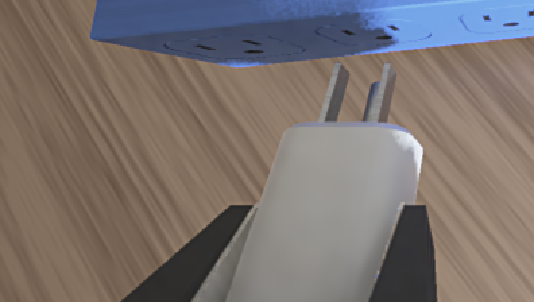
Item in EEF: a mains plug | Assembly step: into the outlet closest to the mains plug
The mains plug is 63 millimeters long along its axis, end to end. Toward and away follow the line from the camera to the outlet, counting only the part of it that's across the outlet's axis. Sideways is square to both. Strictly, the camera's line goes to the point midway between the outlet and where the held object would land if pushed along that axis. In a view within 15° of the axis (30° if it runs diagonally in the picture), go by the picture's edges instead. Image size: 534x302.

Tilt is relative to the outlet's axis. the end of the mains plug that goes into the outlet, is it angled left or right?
right
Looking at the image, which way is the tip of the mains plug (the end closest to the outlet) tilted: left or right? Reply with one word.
right
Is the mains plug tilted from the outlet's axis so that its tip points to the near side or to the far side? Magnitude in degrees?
Far side, 15 deg
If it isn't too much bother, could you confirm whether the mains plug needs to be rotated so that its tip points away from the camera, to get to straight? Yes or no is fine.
No
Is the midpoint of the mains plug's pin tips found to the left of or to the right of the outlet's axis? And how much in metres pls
Left, 0.0010 m
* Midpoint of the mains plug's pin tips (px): [373, 75]
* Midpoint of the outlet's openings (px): [377, 34]
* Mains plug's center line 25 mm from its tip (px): [350, 172]
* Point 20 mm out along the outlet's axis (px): [377, 103]
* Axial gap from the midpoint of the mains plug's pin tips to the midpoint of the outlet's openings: 0.0127 m
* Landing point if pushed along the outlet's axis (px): [373, 30]
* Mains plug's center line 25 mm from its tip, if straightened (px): [373, 173]
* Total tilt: 19 deg
